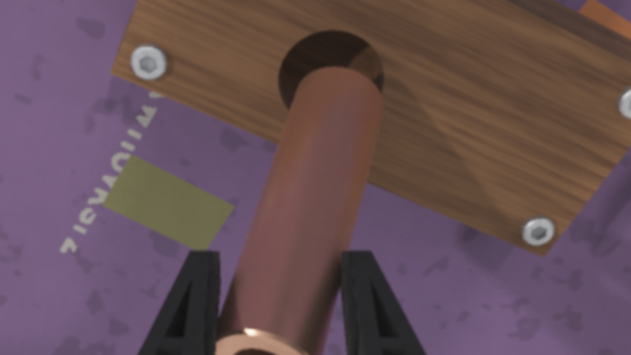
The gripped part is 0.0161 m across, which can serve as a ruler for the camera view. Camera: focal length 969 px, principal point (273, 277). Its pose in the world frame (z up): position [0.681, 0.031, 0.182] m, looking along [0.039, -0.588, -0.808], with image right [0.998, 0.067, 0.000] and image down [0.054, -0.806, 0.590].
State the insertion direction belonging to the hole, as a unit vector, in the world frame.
[0.00, 0.00, -1.00]
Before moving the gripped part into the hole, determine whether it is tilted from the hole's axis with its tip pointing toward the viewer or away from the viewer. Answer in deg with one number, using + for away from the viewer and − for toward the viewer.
-12
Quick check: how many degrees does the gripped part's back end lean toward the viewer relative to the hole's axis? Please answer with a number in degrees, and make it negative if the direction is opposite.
-12
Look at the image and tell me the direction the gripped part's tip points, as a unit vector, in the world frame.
[0.21, 0.26, -0.94]
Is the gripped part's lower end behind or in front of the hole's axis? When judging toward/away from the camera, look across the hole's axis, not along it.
behind
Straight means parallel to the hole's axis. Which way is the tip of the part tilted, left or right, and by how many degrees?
Right, 15 degrees
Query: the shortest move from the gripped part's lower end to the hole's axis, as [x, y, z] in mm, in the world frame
[-1.4, 1.8, 0.0]
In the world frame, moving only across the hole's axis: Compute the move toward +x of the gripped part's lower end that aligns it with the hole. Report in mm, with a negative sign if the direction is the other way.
-1
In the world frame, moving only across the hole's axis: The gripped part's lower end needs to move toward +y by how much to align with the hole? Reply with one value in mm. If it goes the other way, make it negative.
2
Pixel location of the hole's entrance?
(331, 80)
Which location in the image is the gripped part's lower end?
(339, 103)
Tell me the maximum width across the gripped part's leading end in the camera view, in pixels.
89 px
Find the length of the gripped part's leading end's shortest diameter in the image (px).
68 px
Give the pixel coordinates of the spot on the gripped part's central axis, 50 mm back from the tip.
(275, 320)
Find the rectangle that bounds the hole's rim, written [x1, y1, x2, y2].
[278, 30, 383, 128]
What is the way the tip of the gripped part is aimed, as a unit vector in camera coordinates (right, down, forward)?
[0.23, -0.75, 0.62]
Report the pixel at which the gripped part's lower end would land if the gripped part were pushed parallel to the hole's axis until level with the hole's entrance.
(337, 90)
